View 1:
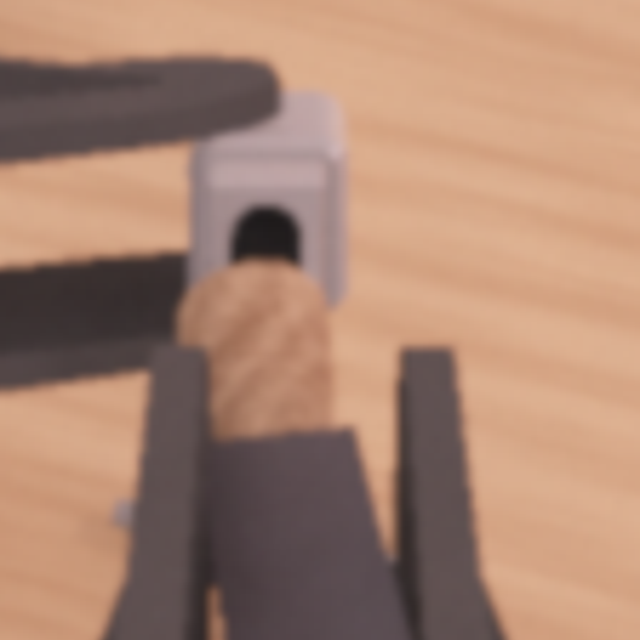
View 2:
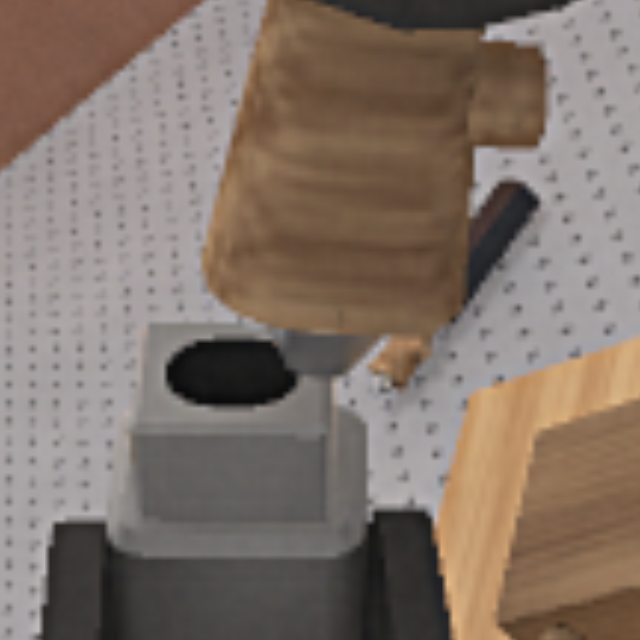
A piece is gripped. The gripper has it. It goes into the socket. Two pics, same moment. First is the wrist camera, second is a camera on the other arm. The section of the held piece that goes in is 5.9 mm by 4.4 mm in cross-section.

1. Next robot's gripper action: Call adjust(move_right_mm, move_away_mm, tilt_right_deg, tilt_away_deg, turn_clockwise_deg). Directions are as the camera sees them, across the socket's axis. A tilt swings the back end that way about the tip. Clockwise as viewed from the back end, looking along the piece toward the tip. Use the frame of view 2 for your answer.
adjust(-3.8, 1.2, -8, -5, 5)
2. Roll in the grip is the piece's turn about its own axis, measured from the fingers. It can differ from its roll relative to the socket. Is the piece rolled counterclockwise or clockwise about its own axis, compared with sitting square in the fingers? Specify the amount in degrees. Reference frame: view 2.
counterclockwise, 4°
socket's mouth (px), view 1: (266, 250)
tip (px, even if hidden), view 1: (251, 317)
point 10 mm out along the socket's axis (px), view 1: (263, 293)
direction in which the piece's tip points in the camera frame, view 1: [-0.09, -0.38, 0.92]
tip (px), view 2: (318, 362)
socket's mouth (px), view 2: (233, 372)
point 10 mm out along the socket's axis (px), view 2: (223, 194)
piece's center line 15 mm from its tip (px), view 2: (367, 63)
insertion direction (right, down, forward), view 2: [0.03, 0.72, 0.70]
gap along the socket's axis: 1.5 mm
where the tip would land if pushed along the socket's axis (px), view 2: (318, 387)
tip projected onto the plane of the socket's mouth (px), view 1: (251, 310)
